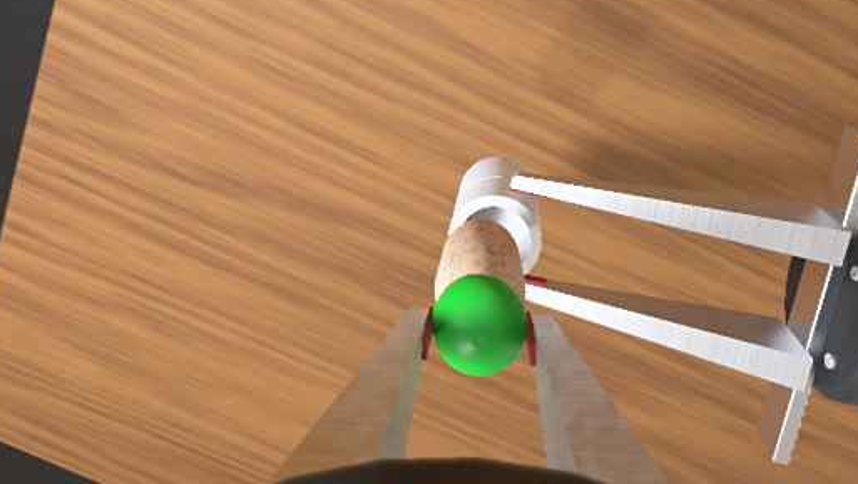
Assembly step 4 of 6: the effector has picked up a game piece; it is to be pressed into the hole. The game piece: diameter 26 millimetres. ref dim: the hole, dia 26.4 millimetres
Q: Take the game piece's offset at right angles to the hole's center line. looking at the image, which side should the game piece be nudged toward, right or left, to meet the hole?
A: right

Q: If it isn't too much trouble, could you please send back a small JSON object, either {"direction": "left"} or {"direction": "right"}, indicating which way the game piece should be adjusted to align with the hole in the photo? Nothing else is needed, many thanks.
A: {"direction": "right"}

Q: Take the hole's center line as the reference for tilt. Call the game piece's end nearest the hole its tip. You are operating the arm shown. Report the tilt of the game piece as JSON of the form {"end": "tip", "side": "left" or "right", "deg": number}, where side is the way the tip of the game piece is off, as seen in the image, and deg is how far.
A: {"end": "tip", "side": "left", "deg": 1.6}

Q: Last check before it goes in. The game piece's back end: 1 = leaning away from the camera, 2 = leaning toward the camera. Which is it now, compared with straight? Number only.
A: 2

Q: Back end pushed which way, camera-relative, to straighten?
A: Away from the camera.

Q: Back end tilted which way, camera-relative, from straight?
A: Toward the camera.

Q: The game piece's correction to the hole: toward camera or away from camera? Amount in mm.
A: Away from camera, 1.8 mm.

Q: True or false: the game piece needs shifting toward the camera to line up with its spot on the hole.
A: False
